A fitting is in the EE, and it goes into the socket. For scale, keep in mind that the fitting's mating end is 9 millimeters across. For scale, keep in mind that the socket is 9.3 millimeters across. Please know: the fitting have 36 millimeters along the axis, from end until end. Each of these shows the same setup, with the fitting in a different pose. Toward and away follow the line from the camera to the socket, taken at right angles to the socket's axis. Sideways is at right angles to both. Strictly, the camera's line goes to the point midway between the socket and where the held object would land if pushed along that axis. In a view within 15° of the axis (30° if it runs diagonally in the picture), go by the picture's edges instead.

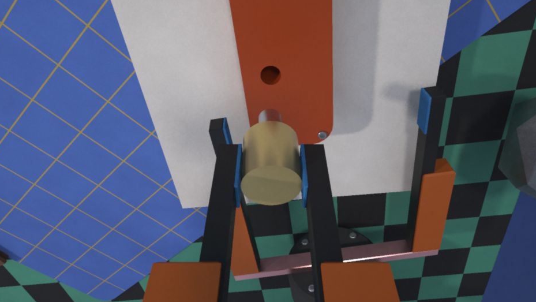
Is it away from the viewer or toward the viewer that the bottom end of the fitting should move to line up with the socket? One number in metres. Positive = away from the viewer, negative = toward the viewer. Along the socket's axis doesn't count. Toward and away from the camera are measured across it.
-0.005
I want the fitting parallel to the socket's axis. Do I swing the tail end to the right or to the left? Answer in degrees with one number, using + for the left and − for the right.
1
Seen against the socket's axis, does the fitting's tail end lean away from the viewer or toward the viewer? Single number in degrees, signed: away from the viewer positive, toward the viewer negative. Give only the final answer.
9
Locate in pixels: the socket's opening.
(270, 75)

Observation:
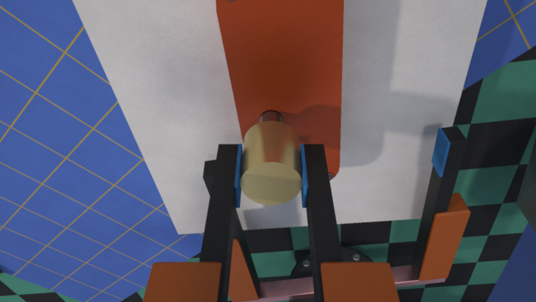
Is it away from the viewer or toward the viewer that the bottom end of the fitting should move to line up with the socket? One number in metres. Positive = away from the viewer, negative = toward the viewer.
0.000
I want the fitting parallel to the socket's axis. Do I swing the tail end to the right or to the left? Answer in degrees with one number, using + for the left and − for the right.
0
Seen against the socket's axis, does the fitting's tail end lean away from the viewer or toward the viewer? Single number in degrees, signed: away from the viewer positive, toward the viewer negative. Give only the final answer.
0
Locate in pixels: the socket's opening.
(271, 119)

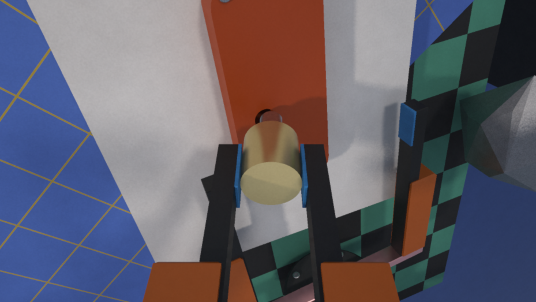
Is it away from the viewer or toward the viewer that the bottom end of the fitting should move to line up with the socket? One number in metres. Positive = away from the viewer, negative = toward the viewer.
0.001
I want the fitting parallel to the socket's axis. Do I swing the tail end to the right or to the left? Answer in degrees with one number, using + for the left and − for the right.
-21
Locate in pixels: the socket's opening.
(265, 119)

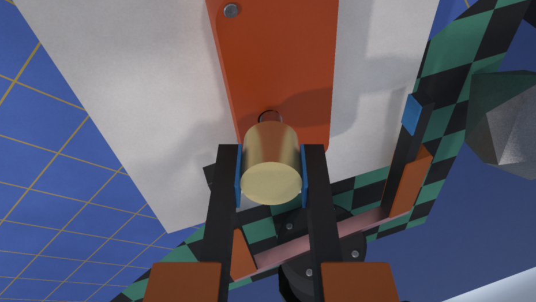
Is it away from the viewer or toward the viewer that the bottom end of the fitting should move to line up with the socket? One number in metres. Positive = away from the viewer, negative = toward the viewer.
0.002
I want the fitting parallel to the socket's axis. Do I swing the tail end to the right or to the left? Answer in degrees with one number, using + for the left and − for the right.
-14
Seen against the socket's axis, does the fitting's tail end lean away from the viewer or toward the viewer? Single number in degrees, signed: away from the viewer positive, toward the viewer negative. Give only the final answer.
-14
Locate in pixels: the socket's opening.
(268, 118)
